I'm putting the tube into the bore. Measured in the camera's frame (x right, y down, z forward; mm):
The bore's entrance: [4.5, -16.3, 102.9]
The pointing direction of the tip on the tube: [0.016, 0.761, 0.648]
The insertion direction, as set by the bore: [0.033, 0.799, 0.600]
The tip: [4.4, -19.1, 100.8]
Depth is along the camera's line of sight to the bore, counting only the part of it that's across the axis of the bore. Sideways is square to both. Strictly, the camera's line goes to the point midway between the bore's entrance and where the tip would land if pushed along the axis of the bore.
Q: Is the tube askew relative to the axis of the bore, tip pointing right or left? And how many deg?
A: left, 1°

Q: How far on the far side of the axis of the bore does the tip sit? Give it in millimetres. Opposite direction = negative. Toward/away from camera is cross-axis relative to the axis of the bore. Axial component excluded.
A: 0.0

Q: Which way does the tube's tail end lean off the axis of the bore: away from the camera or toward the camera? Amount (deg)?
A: toward, 3°
